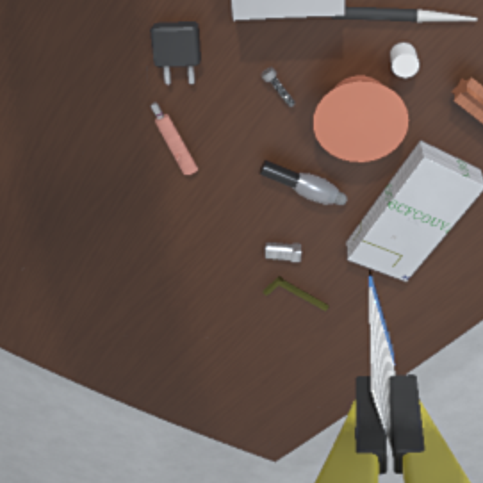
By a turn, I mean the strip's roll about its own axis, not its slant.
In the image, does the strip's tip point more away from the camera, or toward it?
away
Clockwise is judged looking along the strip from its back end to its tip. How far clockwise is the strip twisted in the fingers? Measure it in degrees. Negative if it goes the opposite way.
-13
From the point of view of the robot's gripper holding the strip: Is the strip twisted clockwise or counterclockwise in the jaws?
counterclockwise
